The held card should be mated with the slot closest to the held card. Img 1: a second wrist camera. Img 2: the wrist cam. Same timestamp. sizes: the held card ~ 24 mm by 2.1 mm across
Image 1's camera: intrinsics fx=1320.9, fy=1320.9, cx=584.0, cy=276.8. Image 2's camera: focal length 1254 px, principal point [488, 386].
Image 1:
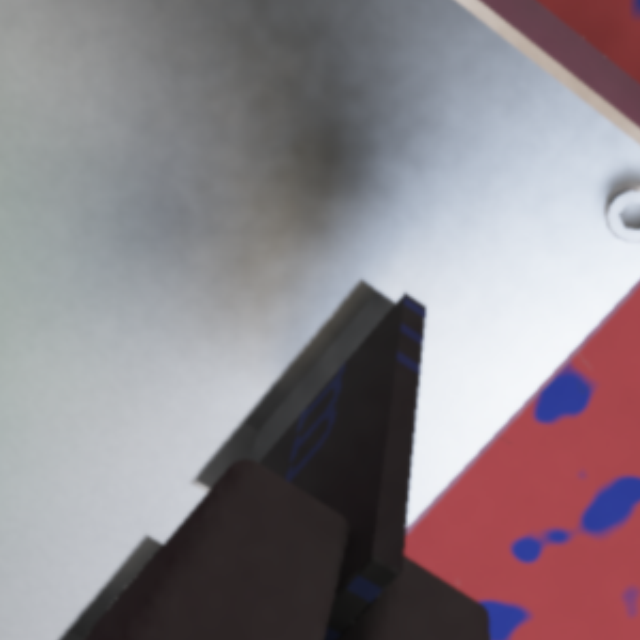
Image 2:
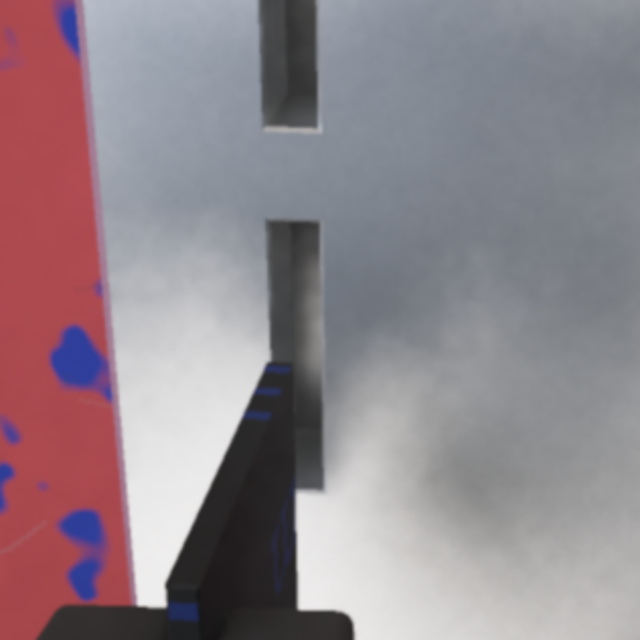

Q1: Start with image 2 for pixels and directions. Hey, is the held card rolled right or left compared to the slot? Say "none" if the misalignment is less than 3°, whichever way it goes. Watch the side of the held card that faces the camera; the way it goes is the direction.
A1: none
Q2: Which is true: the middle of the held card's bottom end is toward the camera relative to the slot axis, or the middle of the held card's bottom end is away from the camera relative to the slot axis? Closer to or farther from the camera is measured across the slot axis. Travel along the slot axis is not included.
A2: Away
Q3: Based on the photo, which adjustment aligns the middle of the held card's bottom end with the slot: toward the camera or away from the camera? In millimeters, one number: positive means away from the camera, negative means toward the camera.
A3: -7
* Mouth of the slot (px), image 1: [294, 398]
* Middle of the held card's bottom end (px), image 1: [326, 401]
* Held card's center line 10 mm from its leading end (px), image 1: [311, 474]
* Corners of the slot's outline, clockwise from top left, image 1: [361, 282], [401, 310], [233, 505], [193, 481]
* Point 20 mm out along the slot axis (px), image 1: [252, 535]
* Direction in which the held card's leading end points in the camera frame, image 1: [-0.06, -0.46, 0.89]
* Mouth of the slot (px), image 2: [297, 363]
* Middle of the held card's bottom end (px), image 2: [284, 491]
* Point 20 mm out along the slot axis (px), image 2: [262, 472]
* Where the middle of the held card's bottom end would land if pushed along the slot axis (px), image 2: [299, 436]
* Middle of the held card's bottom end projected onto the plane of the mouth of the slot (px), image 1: [342, 341]
